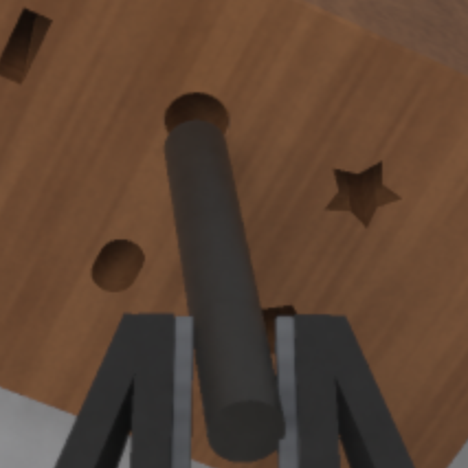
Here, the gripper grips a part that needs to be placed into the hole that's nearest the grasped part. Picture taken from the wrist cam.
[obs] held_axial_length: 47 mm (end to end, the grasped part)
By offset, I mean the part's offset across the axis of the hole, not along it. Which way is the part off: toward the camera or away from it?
Toward the camera, 1 mm.
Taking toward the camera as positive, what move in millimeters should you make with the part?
-1 mm
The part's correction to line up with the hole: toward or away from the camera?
Away
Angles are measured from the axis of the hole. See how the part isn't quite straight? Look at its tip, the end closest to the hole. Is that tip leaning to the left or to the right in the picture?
Left
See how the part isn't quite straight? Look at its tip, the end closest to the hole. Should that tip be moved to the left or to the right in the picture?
Right
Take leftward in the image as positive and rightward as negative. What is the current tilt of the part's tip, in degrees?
6°
